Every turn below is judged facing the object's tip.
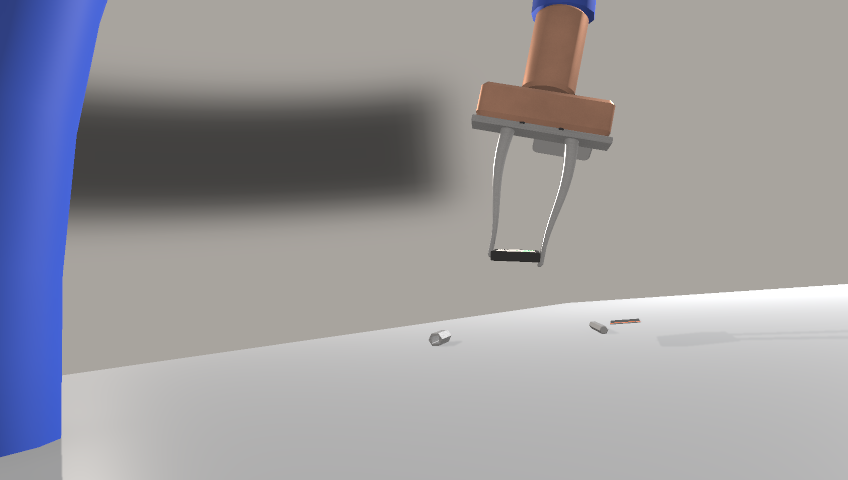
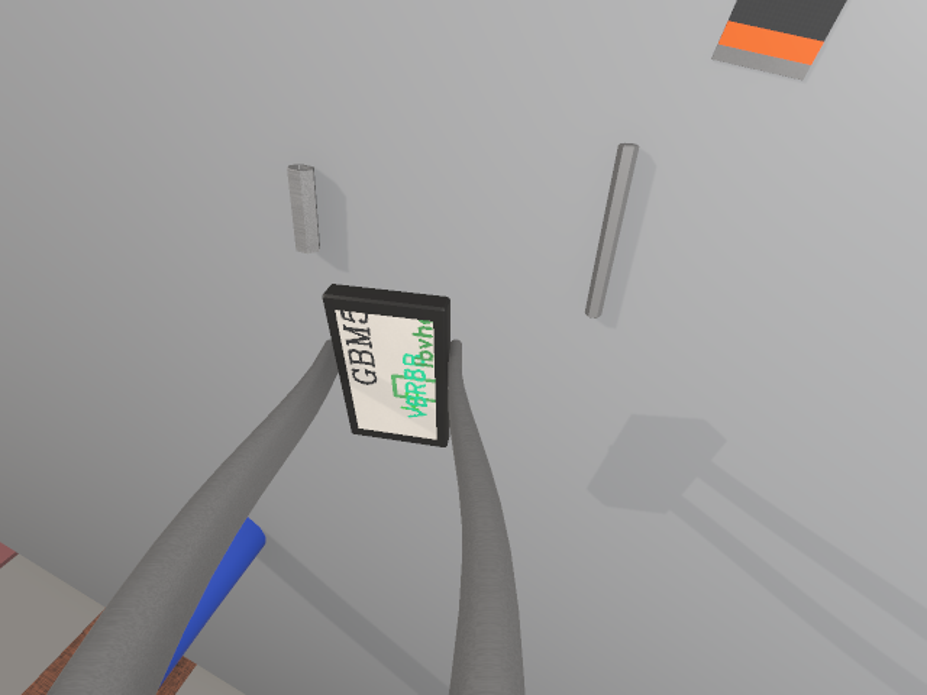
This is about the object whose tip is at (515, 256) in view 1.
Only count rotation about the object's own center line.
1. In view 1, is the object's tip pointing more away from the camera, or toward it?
Toward

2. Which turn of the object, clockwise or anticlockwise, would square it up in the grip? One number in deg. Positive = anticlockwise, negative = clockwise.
-9
